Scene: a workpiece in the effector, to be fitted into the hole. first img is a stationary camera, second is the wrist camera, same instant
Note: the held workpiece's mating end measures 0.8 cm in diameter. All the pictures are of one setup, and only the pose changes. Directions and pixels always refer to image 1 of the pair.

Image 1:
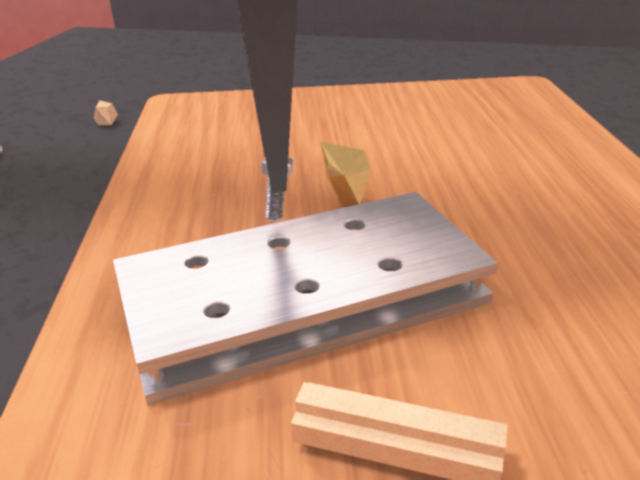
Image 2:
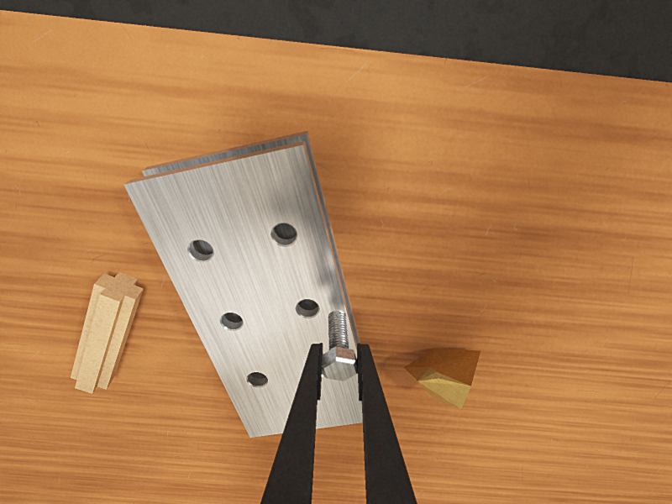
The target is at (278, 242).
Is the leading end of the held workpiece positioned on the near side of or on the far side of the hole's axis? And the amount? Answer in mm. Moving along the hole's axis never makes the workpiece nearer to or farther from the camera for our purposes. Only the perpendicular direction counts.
13 mm to the far side

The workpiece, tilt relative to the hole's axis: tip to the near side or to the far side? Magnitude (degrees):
3 degrees to the near side

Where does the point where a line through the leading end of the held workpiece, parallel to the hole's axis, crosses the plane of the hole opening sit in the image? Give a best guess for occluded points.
(274, 227)

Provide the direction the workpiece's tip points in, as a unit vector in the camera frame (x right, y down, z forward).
[-0.09, 0.87, 0.48]

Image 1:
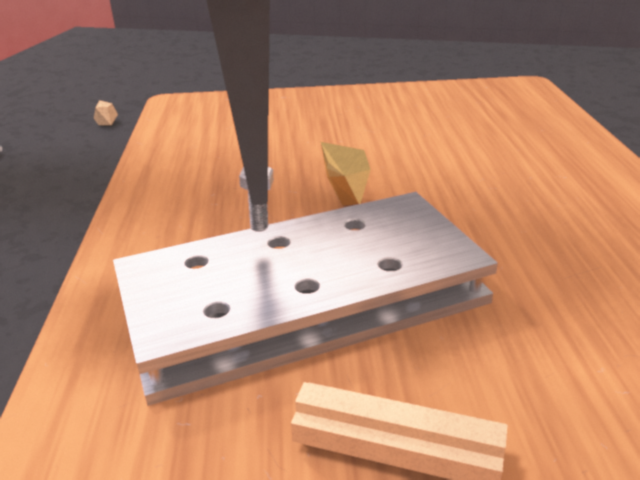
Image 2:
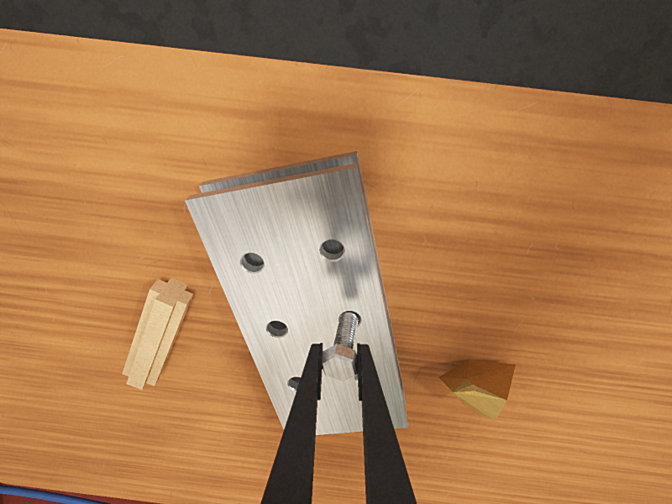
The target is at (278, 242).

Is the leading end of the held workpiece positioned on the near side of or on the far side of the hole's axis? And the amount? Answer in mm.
1 mm to the near side

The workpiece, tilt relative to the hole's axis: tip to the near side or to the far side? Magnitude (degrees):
5 degrees to the far side

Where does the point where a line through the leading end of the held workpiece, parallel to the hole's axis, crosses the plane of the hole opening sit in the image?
(261, 244)

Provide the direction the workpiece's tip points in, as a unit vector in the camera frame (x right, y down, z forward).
[-0.01, 0.79, 0.61]

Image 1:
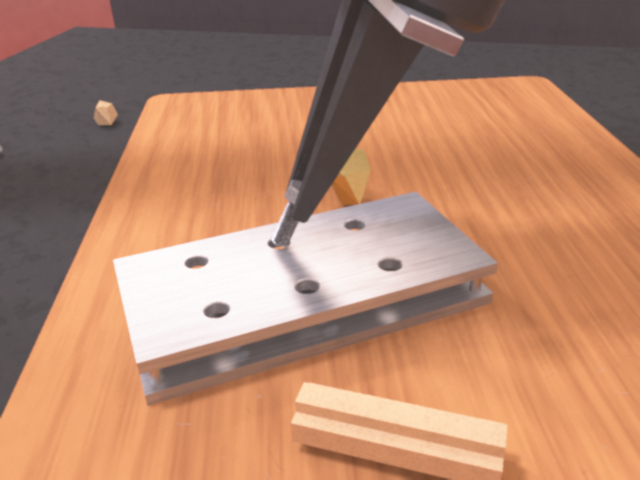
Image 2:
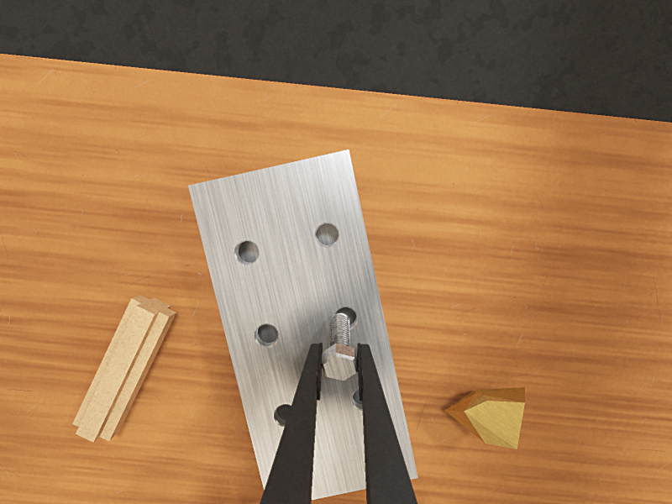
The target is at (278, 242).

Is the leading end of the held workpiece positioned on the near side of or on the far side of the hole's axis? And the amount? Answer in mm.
2 mm to the near side

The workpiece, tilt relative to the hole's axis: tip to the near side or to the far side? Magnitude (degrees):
1 degree to the near side

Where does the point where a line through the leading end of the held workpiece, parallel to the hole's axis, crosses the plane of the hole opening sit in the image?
(280, 245)

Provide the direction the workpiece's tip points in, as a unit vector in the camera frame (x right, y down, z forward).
[-0.39, 0.80, 0.45]

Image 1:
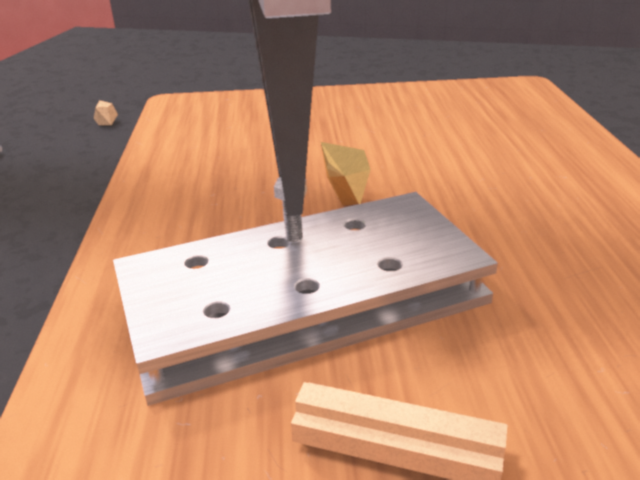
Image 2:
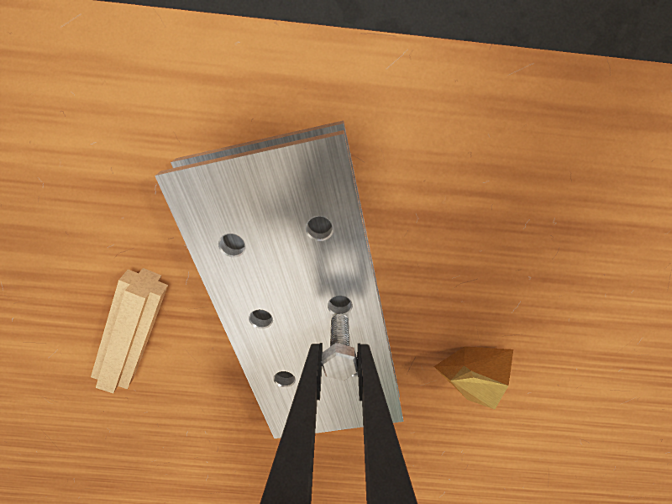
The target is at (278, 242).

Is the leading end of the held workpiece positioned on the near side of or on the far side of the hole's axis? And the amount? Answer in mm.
1 mm to the far side

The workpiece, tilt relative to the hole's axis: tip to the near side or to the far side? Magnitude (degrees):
0 degrees

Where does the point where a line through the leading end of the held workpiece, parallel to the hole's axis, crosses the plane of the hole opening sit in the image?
(294, 240)

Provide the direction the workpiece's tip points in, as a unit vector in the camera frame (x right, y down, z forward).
[0.04, 0.84, 0.54]
